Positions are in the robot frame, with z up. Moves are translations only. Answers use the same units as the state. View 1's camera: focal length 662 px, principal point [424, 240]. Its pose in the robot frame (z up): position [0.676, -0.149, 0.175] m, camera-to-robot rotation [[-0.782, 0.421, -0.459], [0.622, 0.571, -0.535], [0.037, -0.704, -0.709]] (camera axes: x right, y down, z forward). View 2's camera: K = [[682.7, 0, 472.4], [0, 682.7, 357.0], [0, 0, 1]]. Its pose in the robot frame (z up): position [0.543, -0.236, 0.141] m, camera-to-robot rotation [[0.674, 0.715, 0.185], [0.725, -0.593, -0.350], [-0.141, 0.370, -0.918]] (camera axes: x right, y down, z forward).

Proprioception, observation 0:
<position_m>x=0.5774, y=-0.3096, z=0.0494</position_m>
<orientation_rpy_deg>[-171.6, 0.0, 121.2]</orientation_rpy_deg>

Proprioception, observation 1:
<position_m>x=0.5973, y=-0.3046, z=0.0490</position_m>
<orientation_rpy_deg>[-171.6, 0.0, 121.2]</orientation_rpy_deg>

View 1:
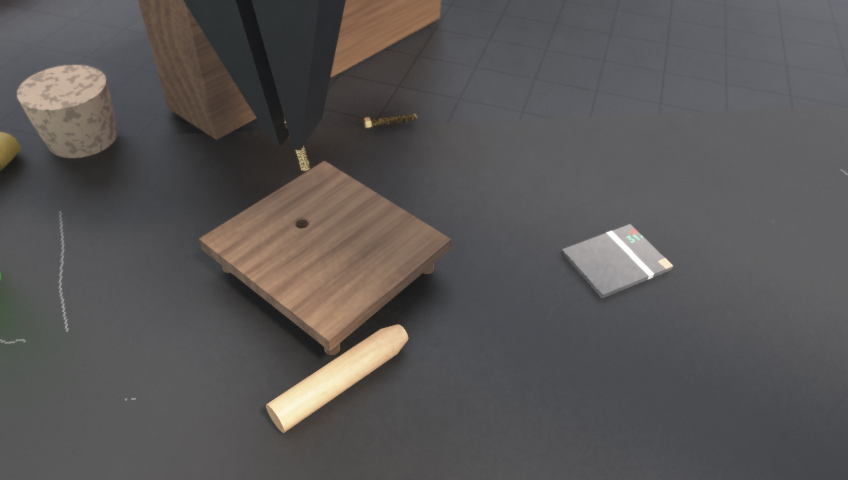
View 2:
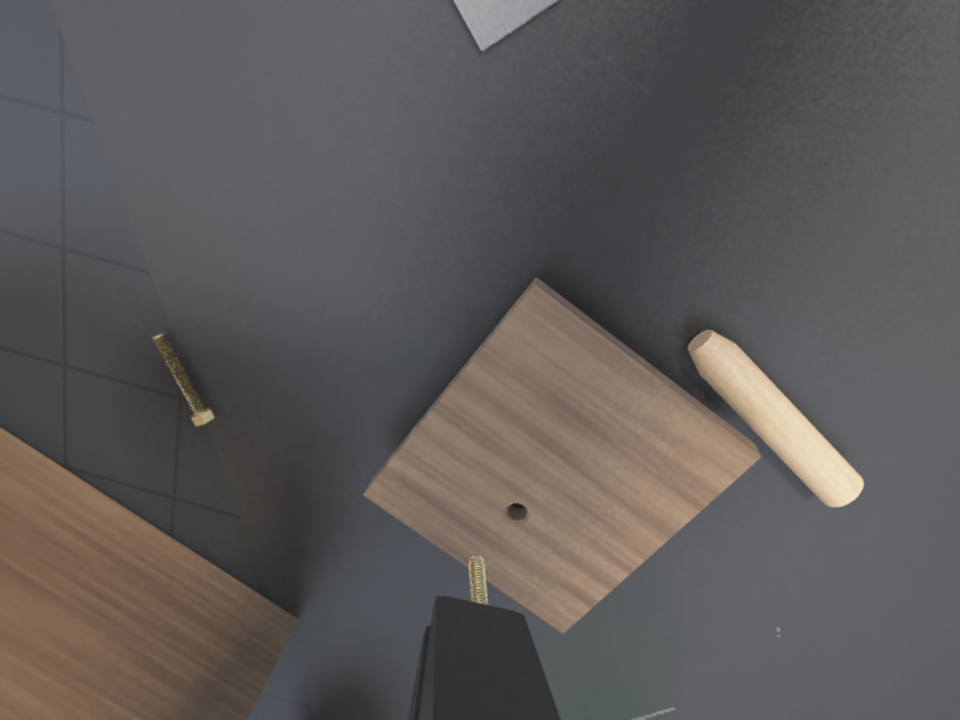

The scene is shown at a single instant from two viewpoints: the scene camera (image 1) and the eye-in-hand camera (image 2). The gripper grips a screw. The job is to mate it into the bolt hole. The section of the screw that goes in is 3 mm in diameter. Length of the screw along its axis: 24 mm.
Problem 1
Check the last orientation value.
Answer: [-171.6, 0.0, 121.2]
